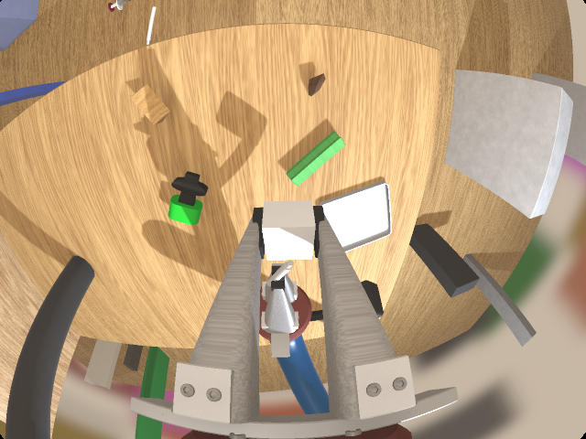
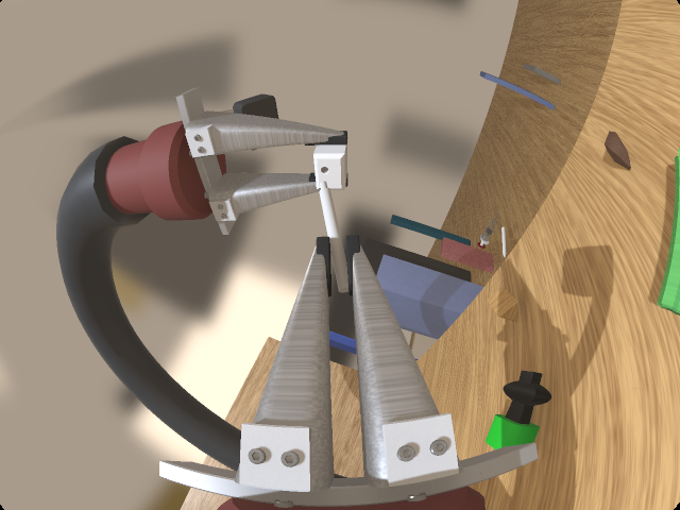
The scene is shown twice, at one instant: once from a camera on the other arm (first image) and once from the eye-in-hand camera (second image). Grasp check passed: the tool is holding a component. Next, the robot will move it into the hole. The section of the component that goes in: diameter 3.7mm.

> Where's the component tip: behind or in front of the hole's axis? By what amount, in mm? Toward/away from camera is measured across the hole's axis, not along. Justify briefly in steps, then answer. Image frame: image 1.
Image 1: leading end at (290, 262), hole at (293, 252)
Image 2: leading end at (323, 183), hole at (324, 170)
Let g be the gap along the axis, d the offset away from image 1's camera, and s the offset to the right in image 1
s ≈ -1.7 mm
In image 1 it looks 6.2 mm out along the axis: 0.57 g - 0.82 d - 0.01 s = 6.2
In image 2 it looks 0.9 mm across the axis (right is positive): 0.95 d - 0.3 s = 0.9
Solving: g = 11.4 mm, d = 0.4 mm
So: 0.4 mm behind
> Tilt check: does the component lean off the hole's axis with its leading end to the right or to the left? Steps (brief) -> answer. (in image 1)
Leading end at (290, 262)
50 mm back along its center line: (272, 280)
If it were straight, that would be at (291, 296)
The difference has a component of 18.9 px to the left
At about 1.28 px/mm, that's 18.9 / 1.28 = 14.8 mm
Its rear end leans asin(14.8 / 50) = 17° that way, so its leading end points to the right
So: Right
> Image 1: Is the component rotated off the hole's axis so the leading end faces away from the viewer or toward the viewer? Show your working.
Leading end at (290, 262)
50 mm back along its center line: (272, 280)
If it were straight, that would be at (291, 296)
The difference has a component of 14.1 px away from the viewer
At about 1.13 px/mm, that's 14.1 / 1.13 = 12.5 mm
Its rear end leans asin(12.5 / 50) = 14° that way, so its leading end points toward the viewer
So: Toward
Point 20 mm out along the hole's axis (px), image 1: (293, 270)
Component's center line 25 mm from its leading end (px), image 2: (331, 221)
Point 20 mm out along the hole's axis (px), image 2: (319, 189)
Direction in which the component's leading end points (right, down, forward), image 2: [-0.19, -0.88, 0.44]
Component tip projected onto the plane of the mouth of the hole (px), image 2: (325, 172)
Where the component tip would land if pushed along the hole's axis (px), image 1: (290, 251)
